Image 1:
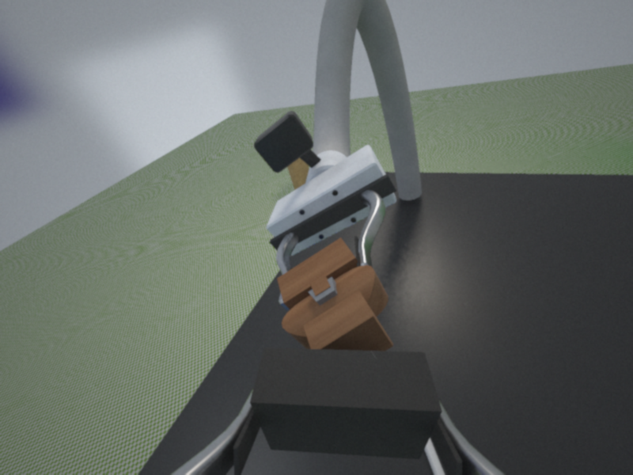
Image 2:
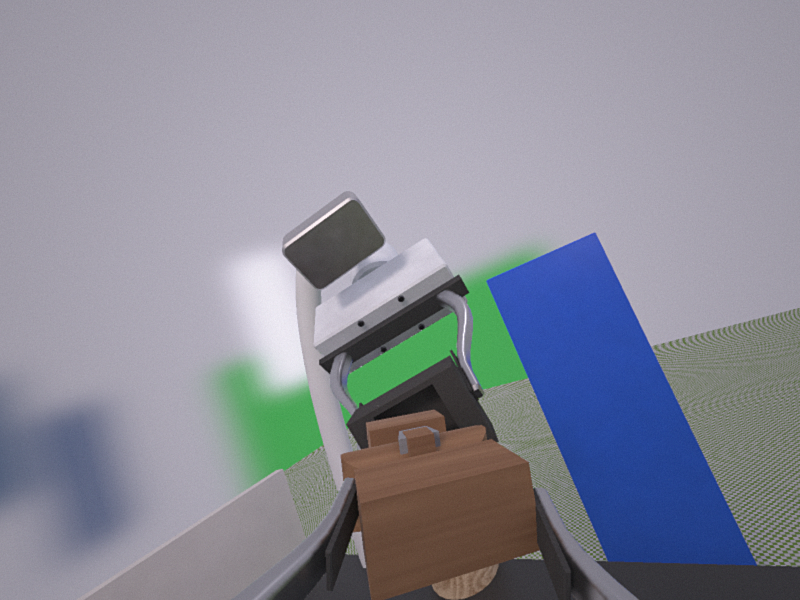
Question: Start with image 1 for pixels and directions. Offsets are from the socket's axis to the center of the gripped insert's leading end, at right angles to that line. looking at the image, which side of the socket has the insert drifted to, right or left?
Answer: right
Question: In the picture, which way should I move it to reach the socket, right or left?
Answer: left
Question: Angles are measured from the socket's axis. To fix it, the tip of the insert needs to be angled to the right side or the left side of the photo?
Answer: It needs to be angled to the left side.
